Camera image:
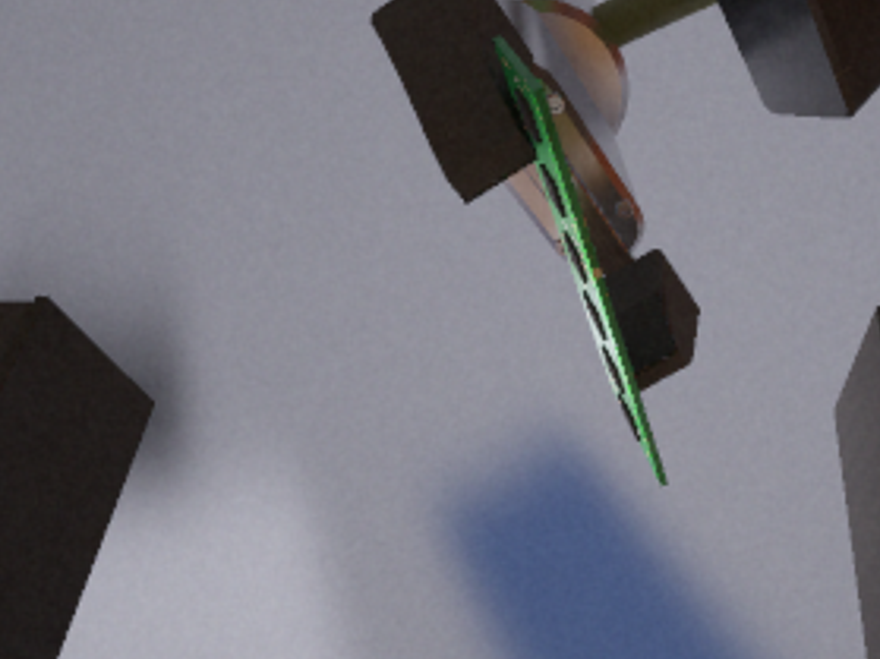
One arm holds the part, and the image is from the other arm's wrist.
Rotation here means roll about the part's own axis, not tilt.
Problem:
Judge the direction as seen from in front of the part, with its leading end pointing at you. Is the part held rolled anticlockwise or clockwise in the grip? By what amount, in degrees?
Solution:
17 degrees clockwise
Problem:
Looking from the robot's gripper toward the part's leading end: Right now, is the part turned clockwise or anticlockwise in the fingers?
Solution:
anticlockwise
